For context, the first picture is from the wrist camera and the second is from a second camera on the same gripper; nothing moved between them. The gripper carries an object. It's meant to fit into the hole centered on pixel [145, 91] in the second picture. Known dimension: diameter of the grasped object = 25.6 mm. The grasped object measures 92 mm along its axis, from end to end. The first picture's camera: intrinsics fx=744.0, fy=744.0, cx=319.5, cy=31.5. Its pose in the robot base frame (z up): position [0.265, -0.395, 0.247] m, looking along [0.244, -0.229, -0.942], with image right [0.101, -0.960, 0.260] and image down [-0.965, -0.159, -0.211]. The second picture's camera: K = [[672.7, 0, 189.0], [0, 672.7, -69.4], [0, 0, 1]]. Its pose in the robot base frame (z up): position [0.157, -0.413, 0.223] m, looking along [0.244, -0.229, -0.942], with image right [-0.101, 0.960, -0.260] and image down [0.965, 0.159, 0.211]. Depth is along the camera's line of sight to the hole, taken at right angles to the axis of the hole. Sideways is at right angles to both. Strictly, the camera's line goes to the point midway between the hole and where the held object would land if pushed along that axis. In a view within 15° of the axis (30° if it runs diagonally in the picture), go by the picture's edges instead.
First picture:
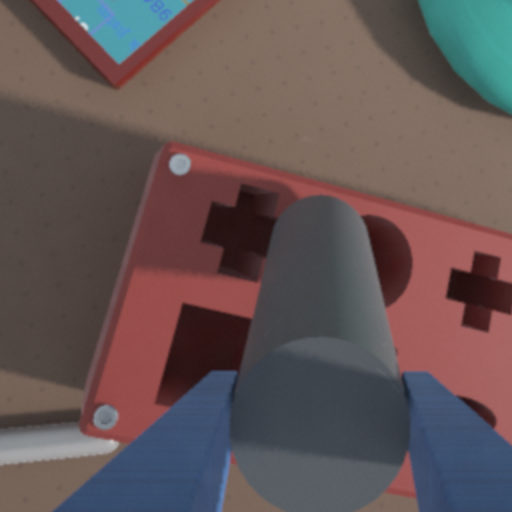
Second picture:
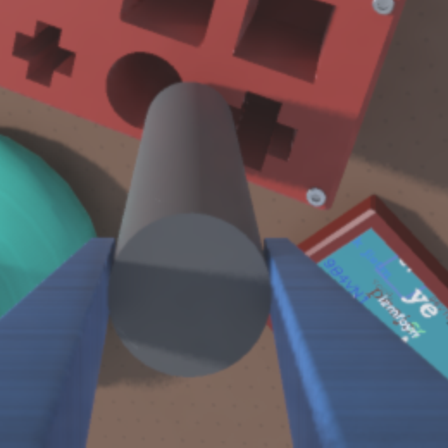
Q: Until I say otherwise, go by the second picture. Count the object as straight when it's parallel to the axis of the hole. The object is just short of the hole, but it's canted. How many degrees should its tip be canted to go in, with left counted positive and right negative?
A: -6°

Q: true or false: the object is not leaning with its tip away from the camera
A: false

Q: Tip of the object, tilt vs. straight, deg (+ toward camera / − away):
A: -19°

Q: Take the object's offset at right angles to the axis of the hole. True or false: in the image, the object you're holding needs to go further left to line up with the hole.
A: True

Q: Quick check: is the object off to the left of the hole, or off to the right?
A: It's off to the right.
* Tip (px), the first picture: (320, 243)
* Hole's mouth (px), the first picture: (369, 262)
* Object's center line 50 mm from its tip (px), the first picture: (320, 315)
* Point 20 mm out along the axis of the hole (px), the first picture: (394, 269)
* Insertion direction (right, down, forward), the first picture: [-0.26, 0.21, 0.94]
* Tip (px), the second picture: (189, 125)
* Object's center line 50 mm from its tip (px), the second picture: (189, 191)
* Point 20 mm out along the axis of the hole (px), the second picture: (121, 123)
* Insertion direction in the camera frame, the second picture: [0.26, -0.21, 0.94]
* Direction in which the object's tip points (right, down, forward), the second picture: [0.00, 0.00, 1.00]
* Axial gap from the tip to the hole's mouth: 6 mm
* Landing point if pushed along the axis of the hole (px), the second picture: (194, 115)
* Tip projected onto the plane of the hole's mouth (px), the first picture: (314, 241)

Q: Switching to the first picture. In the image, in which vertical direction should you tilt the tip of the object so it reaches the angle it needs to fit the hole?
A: Down

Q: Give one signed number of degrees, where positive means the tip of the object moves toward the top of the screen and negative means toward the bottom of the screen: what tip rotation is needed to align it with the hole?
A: -16

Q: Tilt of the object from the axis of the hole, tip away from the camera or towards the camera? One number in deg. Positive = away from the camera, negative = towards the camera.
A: 12
